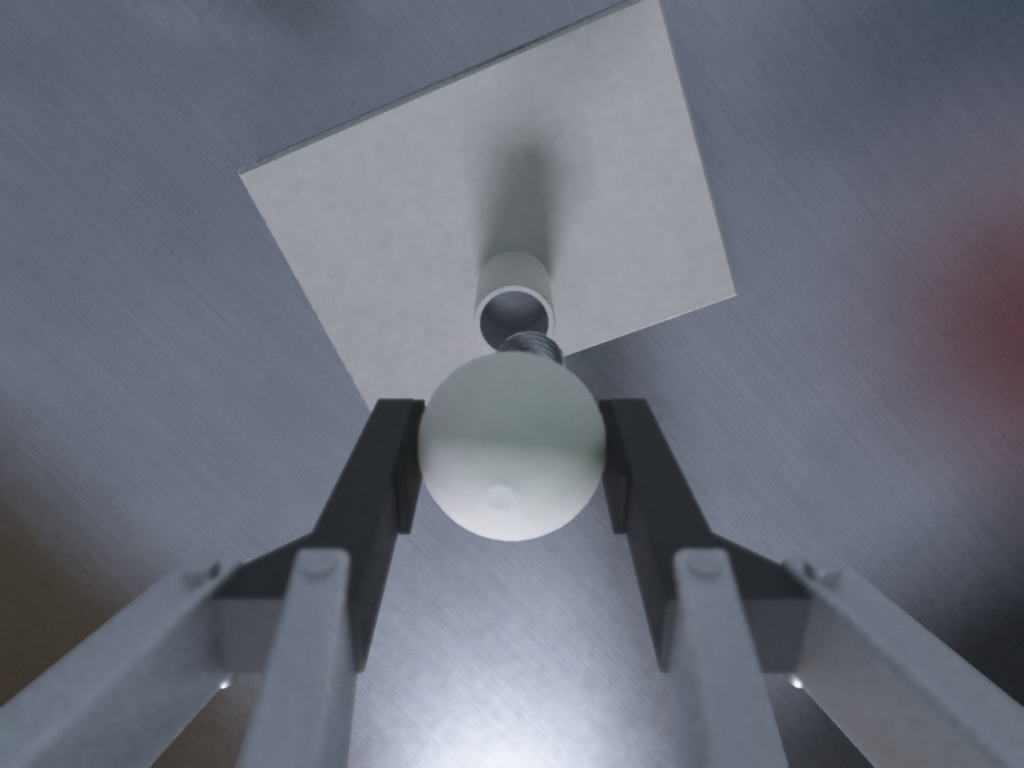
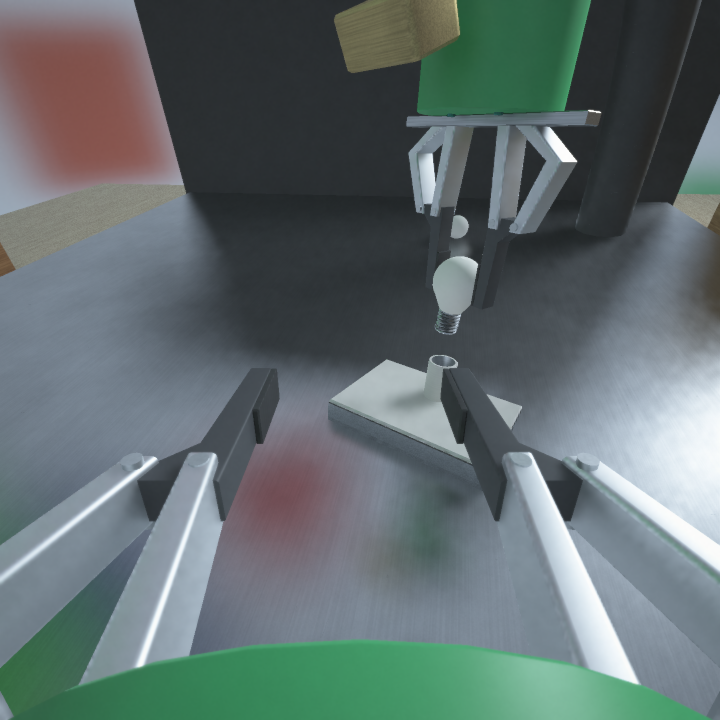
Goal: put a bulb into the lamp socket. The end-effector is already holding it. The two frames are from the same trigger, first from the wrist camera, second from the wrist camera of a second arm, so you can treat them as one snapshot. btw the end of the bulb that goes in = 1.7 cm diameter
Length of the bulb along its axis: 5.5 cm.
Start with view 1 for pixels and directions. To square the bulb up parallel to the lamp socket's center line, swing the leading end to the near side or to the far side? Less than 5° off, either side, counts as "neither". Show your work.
If it were straight, the bulb would be seen about 25° from end-on
It's seen about 24° from end-on
Its tail end leans 25 - 24 = 1° to the near side, so its leading end points to the far side
Final answer: neither
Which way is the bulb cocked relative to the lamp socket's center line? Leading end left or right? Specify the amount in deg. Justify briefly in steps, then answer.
Leading end at [530, 363]
50 mm back along its center line: [503, 480]
If it were straight, that would be at [537, 486]
The difference has a component of 33.3 px left
At about 5.83 px/mm, that's 33.3 / 5.83 = 5.7 mm
Its tail end leans asin(5.7 / 50) = 7° that way, so its leading end points right
Final answer: Right, 7°
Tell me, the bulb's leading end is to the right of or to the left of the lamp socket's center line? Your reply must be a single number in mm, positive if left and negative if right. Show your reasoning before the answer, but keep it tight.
Leading end at [530, 363], lamp socket at [514, 323]
Gap along the axis ≈ 25.0 mm
Pushed straight in, it lands at [528, 323]
Its miss has a component of 13.9 px right
Scale that way ≈ 3.75 px/mm
Offset = 13.9 / 3.75 = 3.7 mm
Final answer: -3.7
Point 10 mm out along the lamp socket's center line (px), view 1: [514, 338]
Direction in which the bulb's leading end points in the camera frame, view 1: [0.11, -0.43, 0.90]
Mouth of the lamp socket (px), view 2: [443, 361]
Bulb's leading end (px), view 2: [445, 329]
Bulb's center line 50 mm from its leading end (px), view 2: [462, 265]
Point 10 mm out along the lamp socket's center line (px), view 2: [445, 349]
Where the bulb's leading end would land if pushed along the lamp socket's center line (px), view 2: [439, 359]
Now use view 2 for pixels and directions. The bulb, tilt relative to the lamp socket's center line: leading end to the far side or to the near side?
Far side
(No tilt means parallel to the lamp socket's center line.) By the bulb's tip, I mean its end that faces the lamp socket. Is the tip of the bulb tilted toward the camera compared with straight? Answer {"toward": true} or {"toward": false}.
{"toward": false}
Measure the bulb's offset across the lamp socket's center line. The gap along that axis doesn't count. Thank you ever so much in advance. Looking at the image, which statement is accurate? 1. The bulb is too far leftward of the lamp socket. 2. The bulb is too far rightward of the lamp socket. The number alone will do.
1
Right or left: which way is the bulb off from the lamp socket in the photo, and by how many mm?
Left, 2.9 mm
